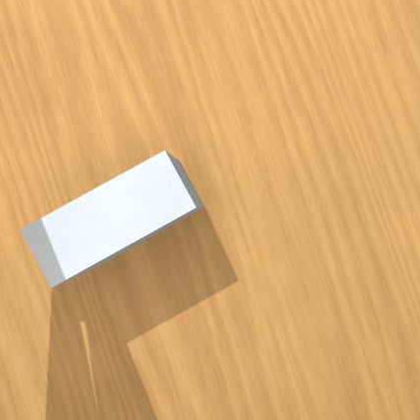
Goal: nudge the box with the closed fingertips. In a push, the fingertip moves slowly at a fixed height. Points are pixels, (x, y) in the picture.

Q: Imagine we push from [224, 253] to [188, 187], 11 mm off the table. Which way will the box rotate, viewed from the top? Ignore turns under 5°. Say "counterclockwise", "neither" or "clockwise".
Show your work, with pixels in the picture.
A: In the picture, it goes mostly up.
The center of mass is at [123, 216]. Projected to the push's height, it's at [130, 215].
The push's line passes right of the center of mass.
Pushing up, right of the center of mass, turns it counterclockwise.
Answer: counterclockwise
